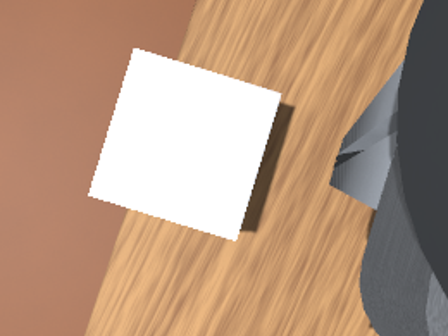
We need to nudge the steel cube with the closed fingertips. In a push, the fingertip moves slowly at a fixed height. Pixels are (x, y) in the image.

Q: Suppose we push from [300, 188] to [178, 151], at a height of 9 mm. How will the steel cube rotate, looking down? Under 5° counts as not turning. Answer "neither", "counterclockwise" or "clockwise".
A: neither
